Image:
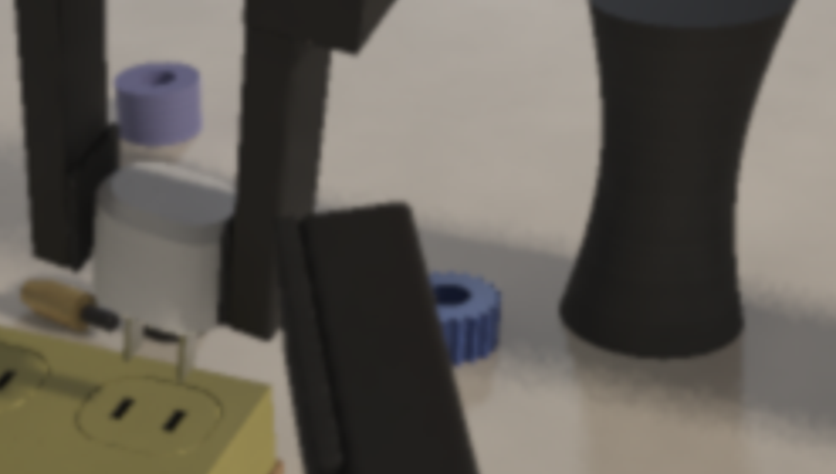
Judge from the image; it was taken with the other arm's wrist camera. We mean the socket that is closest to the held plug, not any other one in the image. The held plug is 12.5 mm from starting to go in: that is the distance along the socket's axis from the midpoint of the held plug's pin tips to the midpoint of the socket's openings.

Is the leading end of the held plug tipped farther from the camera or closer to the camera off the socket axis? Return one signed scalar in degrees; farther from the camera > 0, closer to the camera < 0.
5

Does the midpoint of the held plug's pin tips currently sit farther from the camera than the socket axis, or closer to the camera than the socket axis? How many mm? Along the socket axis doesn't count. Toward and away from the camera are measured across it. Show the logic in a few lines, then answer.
Leading end at (158, 364), socket at (148, 414)
Gap along the axis ≈ 12.5 mm
Pushed straight in, it lands at (163, 410)
Its miss has a component of 2.2 px farther from the camera
Scale that way ≈ 2.78 px/mm
Offset = 2.2 / 2.78 = 0.8 mm
Final answer: farther, 0.8 mm

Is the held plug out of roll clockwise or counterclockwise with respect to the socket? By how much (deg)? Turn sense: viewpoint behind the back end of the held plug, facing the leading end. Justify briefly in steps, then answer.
Across its leading end, its midline runs from (128, 353) to (187, 375)
Matched to the socket, that would run from (128, 353) to (188, 375)
So it's rolled about 0°
Final answer: 0°
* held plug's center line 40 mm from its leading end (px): (172, 210)
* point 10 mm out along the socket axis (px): (143, 377)
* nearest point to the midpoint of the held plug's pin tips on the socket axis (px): (142, 368)
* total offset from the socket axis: 3.4 mm
